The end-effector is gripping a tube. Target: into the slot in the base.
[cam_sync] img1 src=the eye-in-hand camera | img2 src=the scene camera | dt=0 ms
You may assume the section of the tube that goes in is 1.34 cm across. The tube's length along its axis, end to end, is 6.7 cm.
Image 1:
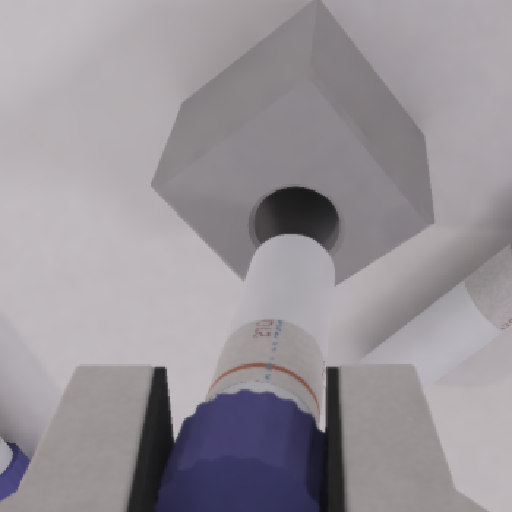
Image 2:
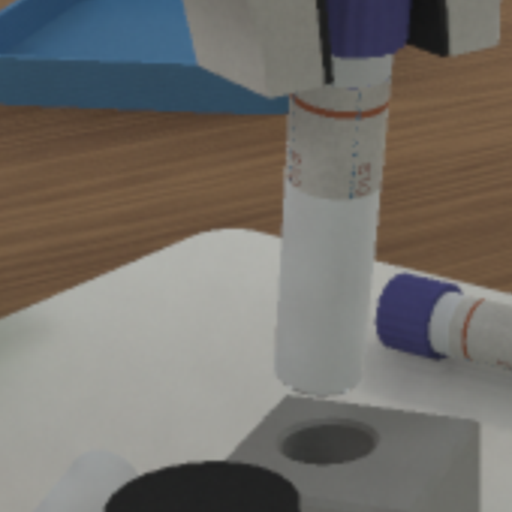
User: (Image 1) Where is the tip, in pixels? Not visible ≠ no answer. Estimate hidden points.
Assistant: [292, 272]
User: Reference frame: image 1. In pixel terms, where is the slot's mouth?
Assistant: [296, 228]
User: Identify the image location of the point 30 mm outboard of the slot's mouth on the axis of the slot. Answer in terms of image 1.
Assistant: [285, 334]
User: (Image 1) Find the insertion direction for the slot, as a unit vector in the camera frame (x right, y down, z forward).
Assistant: [0.02, -0.58, 0.81]
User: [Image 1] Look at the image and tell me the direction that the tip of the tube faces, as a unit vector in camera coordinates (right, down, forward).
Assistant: [0.04, -0.42, 0.91]
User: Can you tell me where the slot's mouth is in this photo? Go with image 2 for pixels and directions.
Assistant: [327, 440]
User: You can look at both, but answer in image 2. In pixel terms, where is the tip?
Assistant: [318, 374]
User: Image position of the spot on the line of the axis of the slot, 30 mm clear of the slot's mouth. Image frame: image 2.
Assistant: [319, 255]
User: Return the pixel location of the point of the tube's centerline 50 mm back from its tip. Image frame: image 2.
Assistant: [342, 64]
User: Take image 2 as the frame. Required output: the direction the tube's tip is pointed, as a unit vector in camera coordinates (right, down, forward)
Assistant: [-0.13, 0.80, 0.58]
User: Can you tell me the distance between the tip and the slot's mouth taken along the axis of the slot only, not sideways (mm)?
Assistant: 10 mm
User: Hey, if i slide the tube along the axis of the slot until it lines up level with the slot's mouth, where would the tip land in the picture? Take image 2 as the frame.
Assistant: [321, 435]
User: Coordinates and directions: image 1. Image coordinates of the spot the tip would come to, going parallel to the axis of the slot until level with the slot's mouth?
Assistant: [296, 239]
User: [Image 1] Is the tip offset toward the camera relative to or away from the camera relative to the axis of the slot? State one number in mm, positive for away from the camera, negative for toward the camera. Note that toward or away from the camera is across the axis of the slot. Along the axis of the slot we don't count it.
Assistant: +2
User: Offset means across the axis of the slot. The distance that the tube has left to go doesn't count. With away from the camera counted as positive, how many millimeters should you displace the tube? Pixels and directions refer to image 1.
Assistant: -2 mm
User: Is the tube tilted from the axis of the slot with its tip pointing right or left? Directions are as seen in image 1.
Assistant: right
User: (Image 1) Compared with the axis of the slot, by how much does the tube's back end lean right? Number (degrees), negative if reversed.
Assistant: -2
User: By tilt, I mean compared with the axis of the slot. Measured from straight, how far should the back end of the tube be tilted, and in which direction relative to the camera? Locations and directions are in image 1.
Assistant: 10°, away from the camera
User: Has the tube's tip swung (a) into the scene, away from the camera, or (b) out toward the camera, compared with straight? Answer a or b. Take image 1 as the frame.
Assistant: a
